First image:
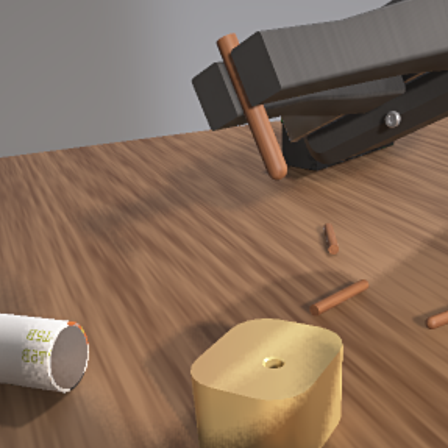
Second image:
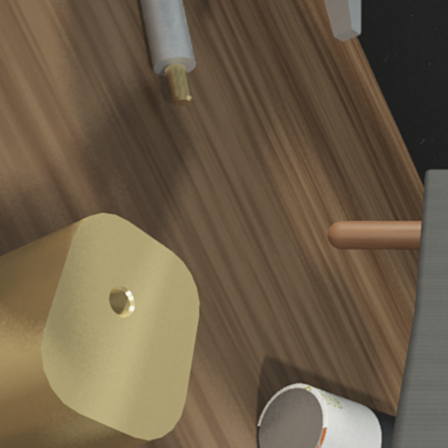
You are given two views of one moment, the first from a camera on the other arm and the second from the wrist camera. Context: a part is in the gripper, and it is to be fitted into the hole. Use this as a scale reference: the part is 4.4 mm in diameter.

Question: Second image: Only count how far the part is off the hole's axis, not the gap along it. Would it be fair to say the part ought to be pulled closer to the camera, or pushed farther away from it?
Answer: pushed
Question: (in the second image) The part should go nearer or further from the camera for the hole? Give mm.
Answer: Further, 3.9 mm.
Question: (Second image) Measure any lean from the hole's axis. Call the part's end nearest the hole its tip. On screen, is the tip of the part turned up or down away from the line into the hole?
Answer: up
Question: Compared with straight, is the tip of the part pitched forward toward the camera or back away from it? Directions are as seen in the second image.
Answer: The tip is pitched forward toward the camera.
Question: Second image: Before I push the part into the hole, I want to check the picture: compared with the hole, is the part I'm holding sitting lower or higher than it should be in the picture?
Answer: lower
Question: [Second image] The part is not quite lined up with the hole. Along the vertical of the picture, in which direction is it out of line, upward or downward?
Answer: Downward
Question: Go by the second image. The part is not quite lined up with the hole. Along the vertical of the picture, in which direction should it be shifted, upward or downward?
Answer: Upward
